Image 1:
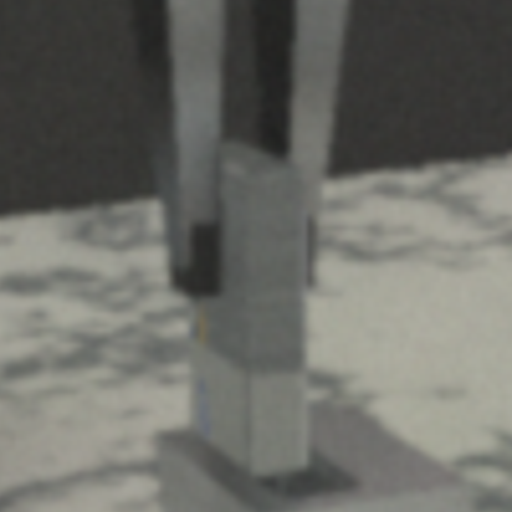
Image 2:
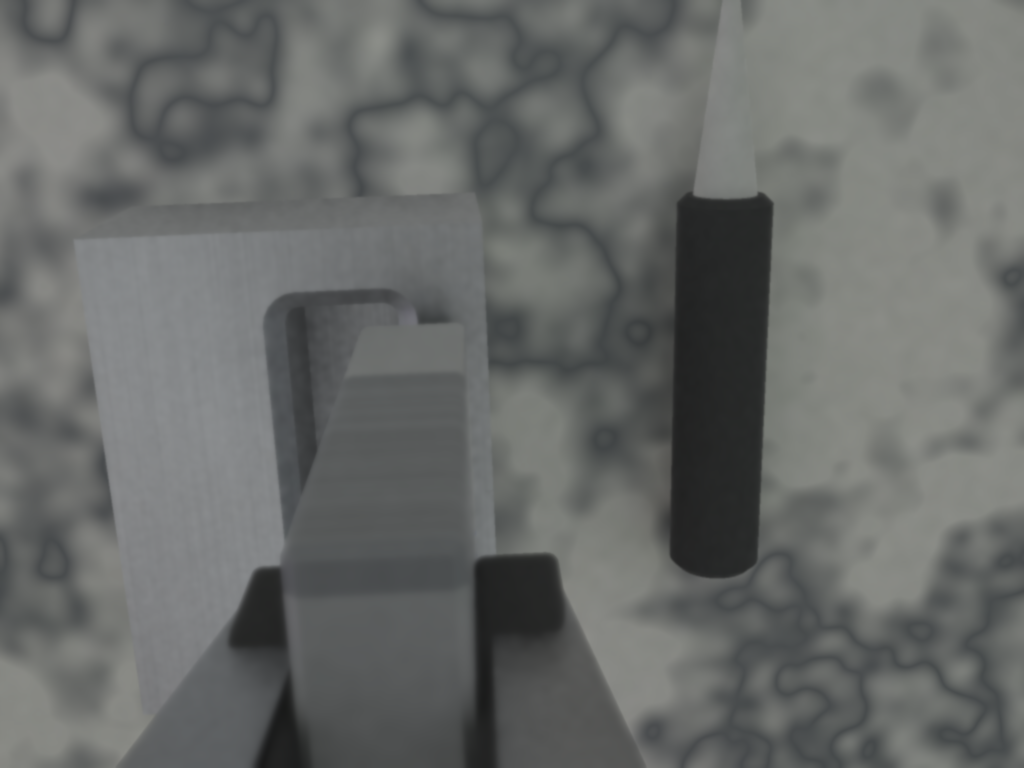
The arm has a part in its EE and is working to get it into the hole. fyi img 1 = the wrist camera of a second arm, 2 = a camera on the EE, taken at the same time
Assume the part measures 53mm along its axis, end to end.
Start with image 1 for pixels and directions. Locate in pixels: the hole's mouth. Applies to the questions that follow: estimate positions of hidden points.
(286, 463)
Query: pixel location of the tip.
(246, 448)
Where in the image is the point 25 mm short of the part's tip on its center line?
(244, 315)
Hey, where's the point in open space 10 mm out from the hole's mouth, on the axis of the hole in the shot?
(284, 412)
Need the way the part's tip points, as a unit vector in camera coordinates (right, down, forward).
[-0.01, 0.95, 0.32]
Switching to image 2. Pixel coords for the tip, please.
(421, 470)
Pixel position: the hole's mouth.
(351, 458)
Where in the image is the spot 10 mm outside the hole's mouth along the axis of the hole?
(344, 494)
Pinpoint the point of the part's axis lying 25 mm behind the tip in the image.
(411, 576)
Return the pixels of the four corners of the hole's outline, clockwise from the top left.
(281, 311), (397, 306), (415, 594), (308, 600)
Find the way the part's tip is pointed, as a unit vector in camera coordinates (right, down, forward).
[-0.05, -0.29, 0.96]
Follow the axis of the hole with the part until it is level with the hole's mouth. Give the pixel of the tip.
(422, 457)
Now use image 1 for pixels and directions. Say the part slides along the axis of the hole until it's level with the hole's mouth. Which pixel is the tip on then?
(247, 469)
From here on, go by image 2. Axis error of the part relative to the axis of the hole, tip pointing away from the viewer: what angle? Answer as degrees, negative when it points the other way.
0.0
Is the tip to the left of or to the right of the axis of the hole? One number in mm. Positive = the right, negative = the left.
7.5
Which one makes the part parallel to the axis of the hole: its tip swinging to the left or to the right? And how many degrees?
Left, 1.4°
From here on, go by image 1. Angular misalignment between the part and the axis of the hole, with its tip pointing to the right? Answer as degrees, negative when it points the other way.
-1.4
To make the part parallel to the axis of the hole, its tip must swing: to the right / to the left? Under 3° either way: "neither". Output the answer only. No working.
neither
